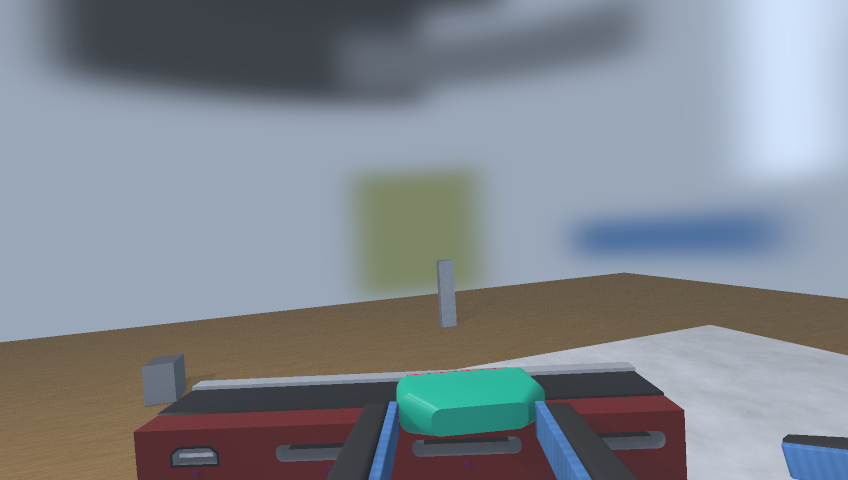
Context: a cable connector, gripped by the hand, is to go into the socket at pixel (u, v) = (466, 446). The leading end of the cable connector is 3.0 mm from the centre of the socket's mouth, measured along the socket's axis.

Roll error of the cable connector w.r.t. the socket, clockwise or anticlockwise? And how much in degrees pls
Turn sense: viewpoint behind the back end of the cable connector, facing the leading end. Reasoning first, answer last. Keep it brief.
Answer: Across its leading end, its midline runs from (403, 382) to (510, 374)
Matched to the socket, that would run from (403, 384) to (510, 372)
So it's rolled about 2° clockwise
Answer: clockwise, 2 deg
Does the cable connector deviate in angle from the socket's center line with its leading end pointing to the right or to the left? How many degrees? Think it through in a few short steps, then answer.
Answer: Leading end at (457, 378)
20 mm back along its center line: (475, 410)
If it were straight, that would be at (462, 410)
The difference has a component of 13.6 px to the right
At about 3.98 px/mm, that's 13.6 / 3.98 = 3.4 mm
Its back end leans asin(3.4 / 20) = 10° that way, so its leading end points to the left
Answer: left, 10 deg
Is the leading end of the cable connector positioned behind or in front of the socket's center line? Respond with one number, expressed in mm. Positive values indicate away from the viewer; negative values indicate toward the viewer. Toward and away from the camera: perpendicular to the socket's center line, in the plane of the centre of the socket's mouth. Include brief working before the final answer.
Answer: Leading end at (457, 378), socket at (466, 446)
Gap along the axis ≈ 3.0 mm
Pushed straight in, it lands at (457, 374)
Its miss has a component of 72.7 px toward the viewer
Scale that way ≈ 3.14 px/mm
Offset = 72.7 / 3.14 = 23.2 mm
Answer: -23.2
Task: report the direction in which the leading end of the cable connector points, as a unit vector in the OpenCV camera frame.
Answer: [-0.14, -0.03, 0.99]
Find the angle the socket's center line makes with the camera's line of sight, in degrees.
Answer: 31 deg
